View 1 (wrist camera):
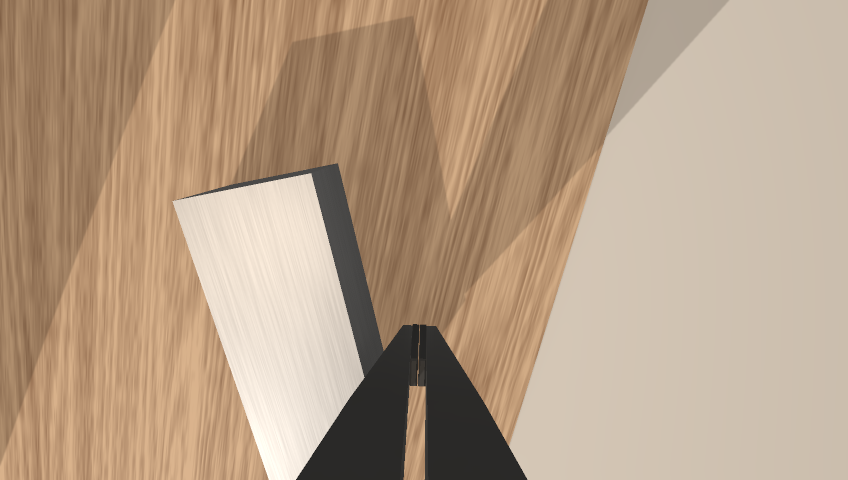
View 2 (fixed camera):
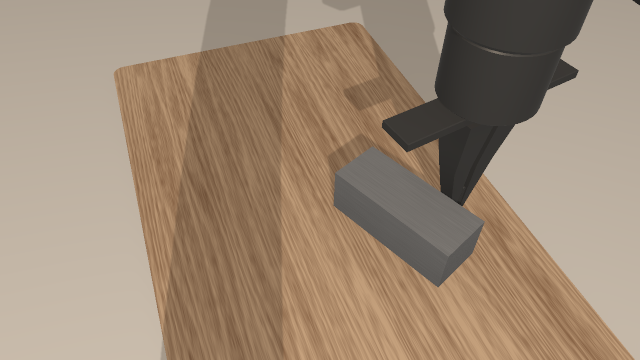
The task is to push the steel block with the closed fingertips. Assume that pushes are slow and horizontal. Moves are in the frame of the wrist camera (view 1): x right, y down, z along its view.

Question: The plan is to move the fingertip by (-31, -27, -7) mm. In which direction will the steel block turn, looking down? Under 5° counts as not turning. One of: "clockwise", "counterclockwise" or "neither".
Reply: counterclockwise

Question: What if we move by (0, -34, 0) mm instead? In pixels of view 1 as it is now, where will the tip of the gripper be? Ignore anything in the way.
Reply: (419, 239)
